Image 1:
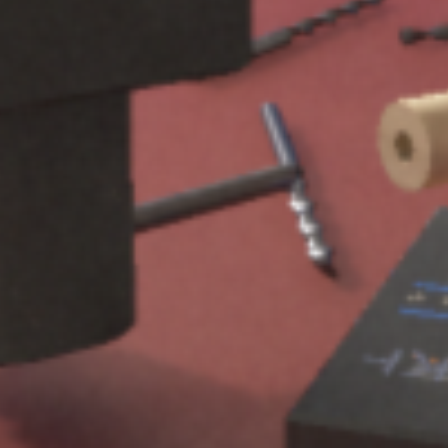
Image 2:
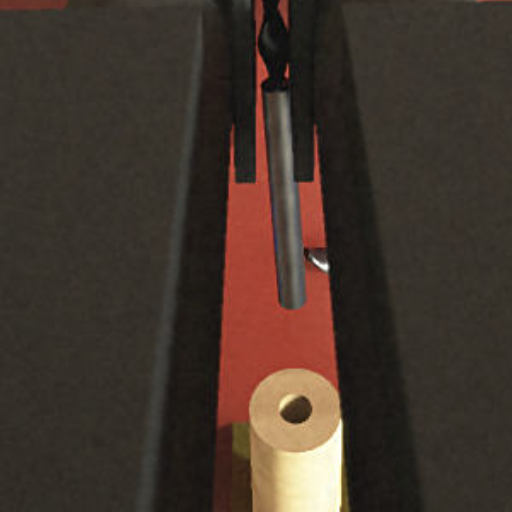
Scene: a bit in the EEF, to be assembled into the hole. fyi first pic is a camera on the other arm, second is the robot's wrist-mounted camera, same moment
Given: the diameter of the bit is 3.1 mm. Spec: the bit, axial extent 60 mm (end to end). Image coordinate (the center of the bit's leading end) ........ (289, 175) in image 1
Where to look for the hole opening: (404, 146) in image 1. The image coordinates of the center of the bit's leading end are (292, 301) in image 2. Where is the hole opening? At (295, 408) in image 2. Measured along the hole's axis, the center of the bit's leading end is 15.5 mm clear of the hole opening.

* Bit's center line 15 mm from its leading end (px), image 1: (172, 209)
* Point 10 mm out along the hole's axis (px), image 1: (330, 161)
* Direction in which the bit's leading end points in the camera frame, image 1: [0.80, -0.27, 0.53]
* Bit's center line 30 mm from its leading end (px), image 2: (274, 52)
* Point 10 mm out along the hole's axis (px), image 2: (295, 343)
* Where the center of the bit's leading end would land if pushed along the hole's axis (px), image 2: (293, 403)
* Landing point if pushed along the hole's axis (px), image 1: (404, 152)
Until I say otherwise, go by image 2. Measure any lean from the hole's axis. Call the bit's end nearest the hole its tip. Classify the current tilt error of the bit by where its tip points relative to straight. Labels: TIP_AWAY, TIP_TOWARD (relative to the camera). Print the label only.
TIP_TOWARD
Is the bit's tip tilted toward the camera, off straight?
Yes.
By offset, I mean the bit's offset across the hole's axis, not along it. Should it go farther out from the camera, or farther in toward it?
Farther in toward the camera, 1 mm.
